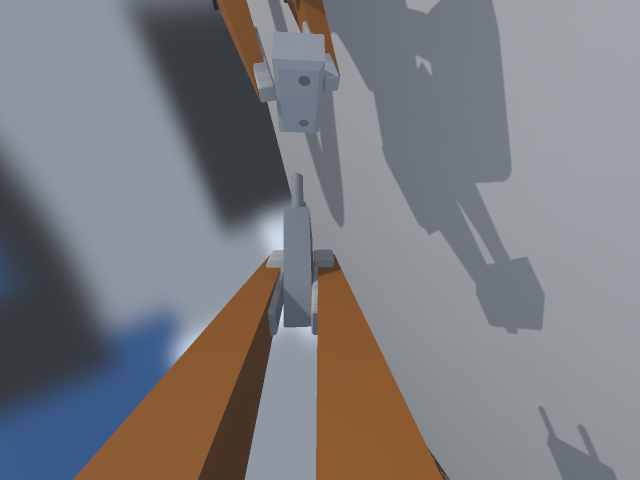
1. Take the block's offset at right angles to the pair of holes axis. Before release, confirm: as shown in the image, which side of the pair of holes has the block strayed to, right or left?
Left
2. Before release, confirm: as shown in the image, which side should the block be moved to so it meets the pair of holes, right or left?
Right
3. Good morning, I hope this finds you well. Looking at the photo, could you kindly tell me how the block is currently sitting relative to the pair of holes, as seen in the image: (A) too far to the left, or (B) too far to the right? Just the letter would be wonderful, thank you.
A
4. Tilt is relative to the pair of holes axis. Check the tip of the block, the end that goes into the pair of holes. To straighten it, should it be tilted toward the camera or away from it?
Away from it
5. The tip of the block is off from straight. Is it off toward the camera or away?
toward
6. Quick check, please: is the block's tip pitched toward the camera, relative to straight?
Yes
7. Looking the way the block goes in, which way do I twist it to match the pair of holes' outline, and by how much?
Clockwise, 4°
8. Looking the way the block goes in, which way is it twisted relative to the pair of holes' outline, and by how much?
Counterclockwise, 4°
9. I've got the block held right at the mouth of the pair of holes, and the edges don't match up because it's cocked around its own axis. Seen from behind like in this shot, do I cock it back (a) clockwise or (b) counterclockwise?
a
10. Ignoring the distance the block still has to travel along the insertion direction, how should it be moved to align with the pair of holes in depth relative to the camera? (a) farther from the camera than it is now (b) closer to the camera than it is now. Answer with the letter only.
b
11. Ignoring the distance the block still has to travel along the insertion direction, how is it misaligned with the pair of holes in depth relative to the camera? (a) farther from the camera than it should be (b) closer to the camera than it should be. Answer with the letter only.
a
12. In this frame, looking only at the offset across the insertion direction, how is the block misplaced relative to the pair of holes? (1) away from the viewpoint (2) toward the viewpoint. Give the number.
1
